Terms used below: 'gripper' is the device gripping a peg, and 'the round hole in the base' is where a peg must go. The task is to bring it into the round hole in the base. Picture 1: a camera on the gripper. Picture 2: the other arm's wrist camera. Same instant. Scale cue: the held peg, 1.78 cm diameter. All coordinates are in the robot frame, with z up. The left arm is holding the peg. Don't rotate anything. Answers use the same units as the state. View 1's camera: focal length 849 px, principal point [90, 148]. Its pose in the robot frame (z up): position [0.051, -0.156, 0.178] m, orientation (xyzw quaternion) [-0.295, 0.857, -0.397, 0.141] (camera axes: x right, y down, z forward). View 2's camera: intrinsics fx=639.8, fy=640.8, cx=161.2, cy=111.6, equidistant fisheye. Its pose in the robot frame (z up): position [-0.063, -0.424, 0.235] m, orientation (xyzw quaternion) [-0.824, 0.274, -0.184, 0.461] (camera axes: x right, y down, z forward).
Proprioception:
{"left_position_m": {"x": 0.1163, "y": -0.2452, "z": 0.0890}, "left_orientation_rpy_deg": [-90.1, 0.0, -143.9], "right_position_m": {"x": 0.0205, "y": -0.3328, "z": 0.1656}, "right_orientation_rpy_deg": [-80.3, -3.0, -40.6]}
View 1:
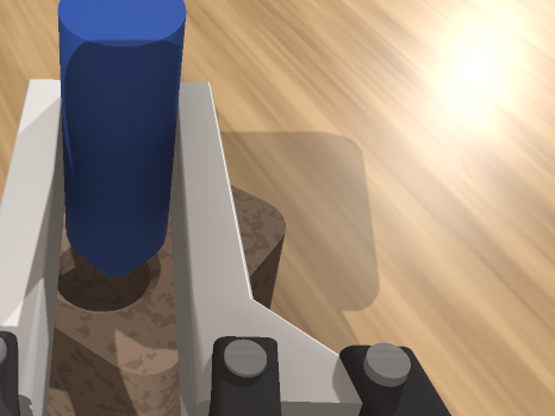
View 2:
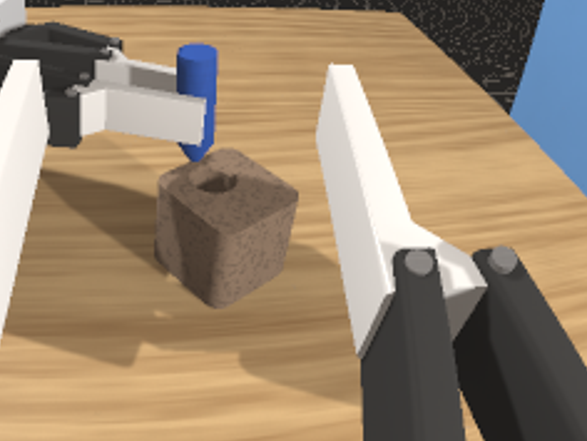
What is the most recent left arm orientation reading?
[-90.1, 0.0, -143.9]
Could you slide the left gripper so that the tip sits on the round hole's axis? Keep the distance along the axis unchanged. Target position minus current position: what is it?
{"x": 0.0079, "y": -0.0062, "z": 0.0000}
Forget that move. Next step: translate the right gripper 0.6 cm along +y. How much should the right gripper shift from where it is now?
{"x": 0.0000, "y": 0.0060, "z": 0.0000}
